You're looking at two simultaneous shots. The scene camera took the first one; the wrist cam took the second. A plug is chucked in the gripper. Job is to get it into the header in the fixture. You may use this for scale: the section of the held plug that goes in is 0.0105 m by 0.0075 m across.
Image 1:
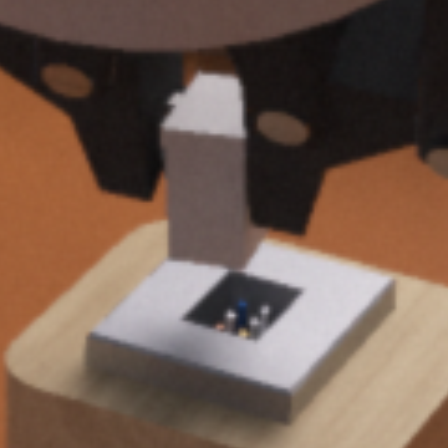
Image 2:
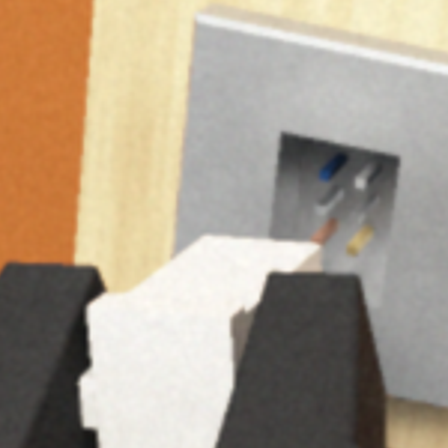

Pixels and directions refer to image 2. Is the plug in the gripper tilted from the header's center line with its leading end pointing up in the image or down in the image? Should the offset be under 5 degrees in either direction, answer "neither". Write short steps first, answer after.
Leading end at [268, 317]
10 mm back along its center line: [198, 382]
If it were straight, that would be at [208, 385]
The difference has a component of 2.3 px up in the image
At about 16.07 px/mm, that's 2.3 / 16.07 = 0.1 mm
Its rear end leans asin(0.1 / 10) = 1° that way, so its leading end points down in the image
Answer: neither

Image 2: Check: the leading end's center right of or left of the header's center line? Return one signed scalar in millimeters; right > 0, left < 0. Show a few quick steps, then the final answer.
Leading end at [268, 317], header at [331, 221]
Gap along the axis ≈ 8.5 mm
Pushed straight in, it lands at [311, 268]
Its miss has a component of 23.1 px left
Scale that way ≈ 14.51 px/mm
Offset = 23.1 / 14.51 = 1.6 mm
Answer: -1.6

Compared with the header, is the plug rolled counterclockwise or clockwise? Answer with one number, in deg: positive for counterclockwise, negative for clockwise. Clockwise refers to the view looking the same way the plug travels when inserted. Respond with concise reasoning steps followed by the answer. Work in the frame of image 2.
Across its leading end, its midline runs from [211, 312] to [326, 321]
Matched to the header, that would run from [211, 303] to [325, 330]
So it's rolled about 9° counterclockwise
Answer: 9

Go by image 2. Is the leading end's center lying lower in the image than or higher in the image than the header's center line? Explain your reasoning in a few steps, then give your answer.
Leading end at [268, 317], header at [331, 221]
Gap along the axis ≈ 8.5 mm
Pushed straight in, it lands at [311, 268]
Its miss has a component of 48.1 px down in the image
Scale that way ≈ 13.92 px/mm
Offset = 48.1 / 13.92 = 3.5 mm
Answer: Lower

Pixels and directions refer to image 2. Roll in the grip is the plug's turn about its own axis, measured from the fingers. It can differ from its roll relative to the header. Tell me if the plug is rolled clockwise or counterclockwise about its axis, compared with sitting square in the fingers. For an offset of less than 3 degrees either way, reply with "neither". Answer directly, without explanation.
neither

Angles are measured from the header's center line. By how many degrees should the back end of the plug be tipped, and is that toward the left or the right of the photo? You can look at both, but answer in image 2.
3°, toward the right.

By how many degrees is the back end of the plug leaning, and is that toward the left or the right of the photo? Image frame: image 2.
3°, toward the left.
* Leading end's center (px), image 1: [222, 241]
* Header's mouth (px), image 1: [243, 304]
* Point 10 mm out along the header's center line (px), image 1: [248, 213]
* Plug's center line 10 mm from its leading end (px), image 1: [222, 145]
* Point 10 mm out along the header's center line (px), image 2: [280, 275]
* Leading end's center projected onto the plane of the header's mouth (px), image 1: [218, 319]
